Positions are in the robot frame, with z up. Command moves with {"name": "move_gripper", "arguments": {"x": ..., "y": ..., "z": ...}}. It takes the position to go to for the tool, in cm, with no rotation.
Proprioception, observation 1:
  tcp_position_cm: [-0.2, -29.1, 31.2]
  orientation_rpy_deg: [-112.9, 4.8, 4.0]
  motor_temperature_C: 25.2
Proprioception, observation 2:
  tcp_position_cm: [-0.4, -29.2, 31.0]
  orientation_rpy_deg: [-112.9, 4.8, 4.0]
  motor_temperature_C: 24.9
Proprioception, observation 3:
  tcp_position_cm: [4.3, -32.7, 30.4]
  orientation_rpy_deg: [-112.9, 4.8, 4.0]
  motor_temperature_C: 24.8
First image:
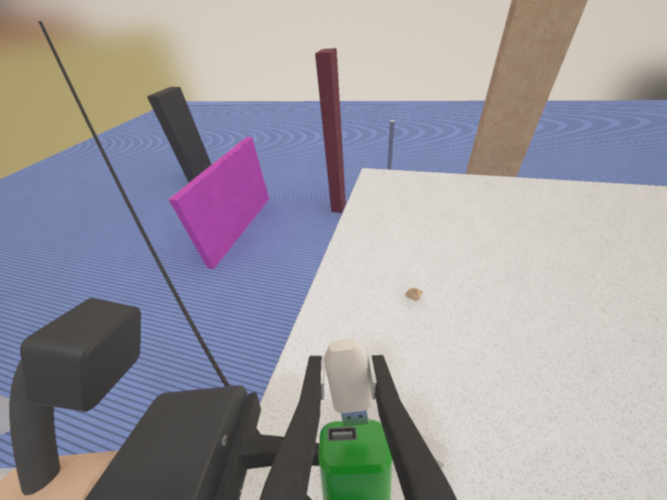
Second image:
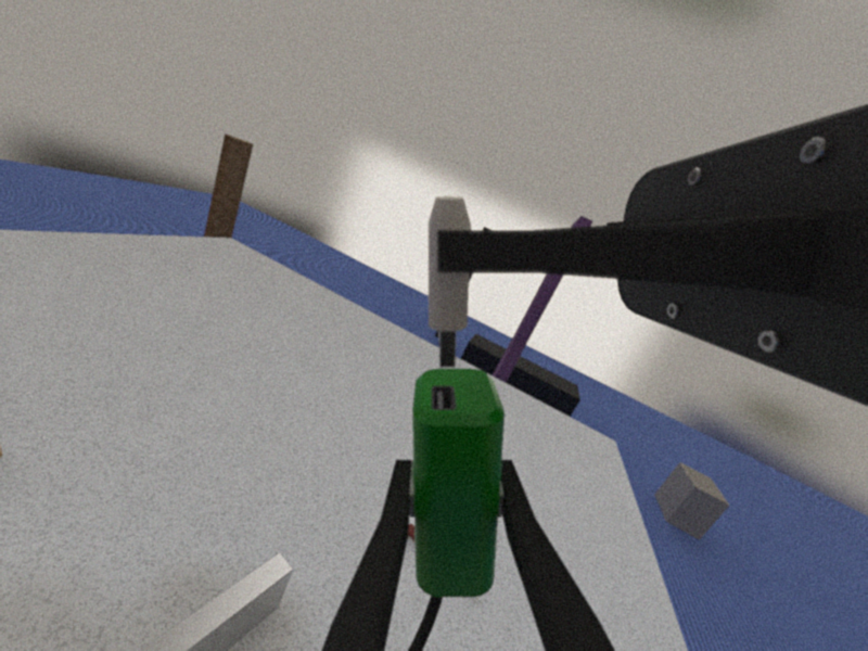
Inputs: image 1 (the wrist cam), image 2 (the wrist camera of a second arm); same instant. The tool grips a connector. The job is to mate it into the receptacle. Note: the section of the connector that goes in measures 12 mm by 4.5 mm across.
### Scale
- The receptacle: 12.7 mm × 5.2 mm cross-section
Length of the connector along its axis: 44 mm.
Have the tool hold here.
{"name": "move_gripper", "arguments": {"x": 4.3, "y": -32.7, "z": 30.4}}
